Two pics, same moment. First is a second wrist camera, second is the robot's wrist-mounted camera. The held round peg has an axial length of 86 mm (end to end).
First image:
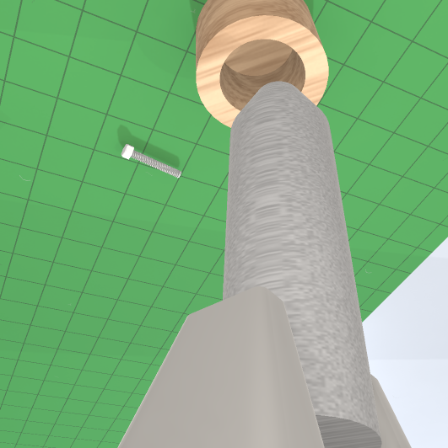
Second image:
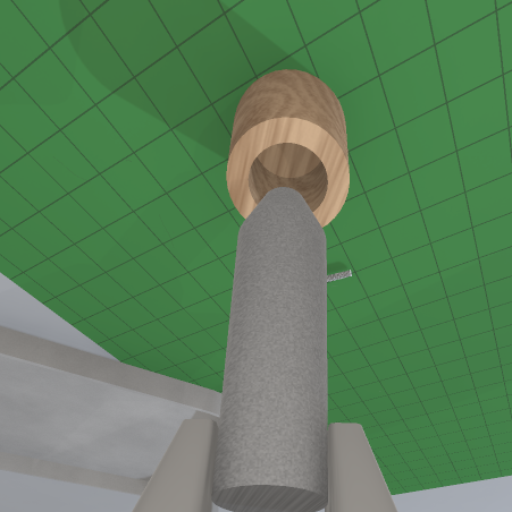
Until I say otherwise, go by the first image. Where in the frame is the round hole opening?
(262,79)
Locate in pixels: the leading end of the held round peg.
(278,101)
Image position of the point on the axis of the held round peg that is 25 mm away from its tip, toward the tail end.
(282,166)
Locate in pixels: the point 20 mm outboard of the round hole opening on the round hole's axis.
(270,119)
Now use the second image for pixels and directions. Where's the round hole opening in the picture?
(288,184)
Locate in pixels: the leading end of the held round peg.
(283,206)
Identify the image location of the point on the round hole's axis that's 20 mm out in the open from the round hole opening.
(286,226)
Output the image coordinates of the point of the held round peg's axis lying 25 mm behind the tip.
(280,274)
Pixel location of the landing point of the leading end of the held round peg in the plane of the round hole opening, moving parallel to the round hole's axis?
(285,172)
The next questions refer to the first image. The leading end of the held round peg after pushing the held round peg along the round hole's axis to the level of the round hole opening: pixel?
(271,70)
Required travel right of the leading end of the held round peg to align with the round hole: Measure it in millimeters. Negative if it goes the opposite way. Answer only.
-3
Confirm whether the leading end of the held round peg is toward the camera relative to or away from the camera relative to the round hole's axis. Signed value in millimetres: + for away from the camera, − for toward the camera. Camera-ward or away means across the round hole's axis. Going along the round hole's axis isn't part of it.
-2
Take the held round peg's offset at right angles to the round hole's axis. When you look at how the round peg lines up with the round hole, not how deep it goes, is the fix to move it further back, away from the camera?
Yes
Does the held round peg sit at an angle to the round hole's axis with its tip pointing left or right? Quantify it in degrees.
5° right
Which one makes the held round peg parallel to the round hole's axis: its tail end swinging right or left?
Right
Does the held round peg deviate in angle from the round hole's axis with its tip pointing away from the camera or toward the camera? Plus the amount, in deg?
2° toward
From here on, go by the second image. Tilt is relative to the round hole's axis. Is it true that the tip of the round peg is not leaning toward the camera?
No
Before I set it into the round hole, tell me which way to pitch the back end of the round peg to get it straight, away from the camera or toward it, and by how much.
Toward the camera by 5°
